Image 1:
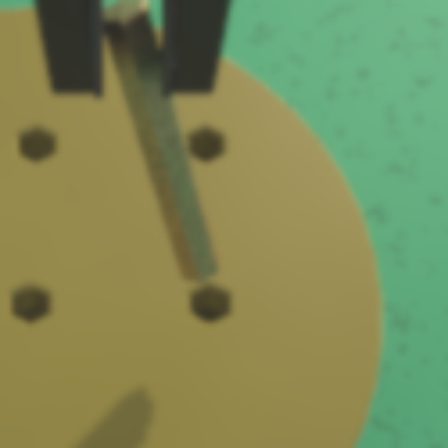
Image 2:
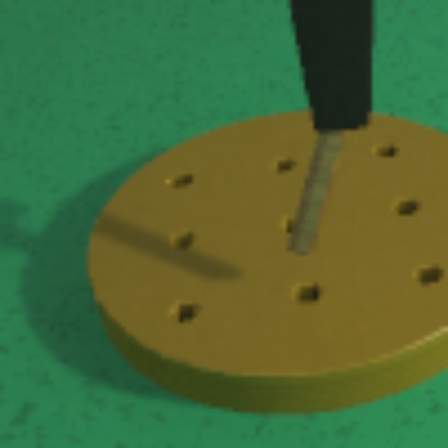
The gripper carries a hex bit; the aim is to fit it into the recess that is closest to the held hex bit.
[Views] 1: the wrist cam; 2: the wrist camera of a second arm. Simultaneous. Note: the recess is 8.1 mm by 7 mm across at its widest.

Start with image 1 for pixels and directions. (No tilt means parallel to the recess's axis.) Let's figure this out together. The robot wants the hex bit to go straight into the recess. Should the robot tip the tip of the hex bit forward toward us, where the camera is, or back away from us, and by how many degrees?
Back away from us, 20 degrees.

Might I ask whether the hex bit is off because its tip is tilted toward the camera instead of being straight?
Yes

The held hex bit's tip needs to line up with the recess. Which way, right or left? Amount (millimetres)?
2.4 mm right

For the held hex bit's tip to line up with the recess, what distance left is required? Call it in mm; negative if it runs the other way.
-2.4
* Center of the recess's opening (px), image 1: (210, 303)
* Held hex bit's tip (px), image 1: (201, 271)
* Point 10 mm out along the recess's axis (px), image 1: (214, 277)
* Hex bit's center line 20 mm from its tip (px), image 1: (171, 172)
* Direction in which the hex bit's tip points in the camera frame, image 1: [0.28, 0.63, 0.72]
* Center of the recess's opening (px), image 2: (306, 292)
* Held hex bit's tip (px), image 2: (300, 251)
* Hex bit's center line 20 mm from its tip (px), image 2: (319, 182)
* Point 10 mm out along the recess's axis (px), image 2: (303, 264)
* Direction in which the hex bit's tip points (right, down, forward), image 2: [-0.28, 0.91, 0.30]
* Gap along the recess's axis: 12.7 mm
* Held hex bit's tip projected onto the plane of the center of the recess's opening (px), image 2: (304, 287)
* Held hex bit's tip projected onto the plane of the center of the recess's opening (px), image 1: (196, 304)
